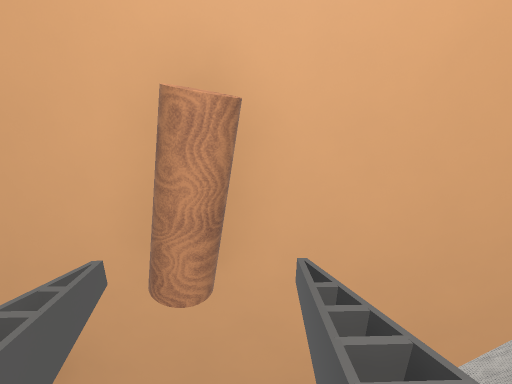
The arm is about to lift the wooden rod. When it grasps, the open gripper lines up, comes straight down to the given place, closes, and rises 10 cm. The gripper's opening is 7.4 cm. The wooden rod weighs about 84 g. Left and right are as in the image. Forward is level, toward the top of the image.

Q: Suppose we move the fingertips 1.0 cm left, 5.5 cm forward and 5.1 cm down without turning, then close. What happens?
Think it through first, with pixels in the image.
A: Open fingertips: (111, 113) and (263, 114)
Their height above the table: 2.2 cm
Way in: clear.
The fingers overlap it by 1.7 cm from their tips.
Width at the pads: 4.0 cm
Once gripped, the pads press on it about 10° from head-on.
Weight: about 84 g
Center of mass: (190, 199), 4.7 cm horizontally from the middle of where it's gripped
The pads can hold that.
Answer: It's held firmly, and lifts cleanly.
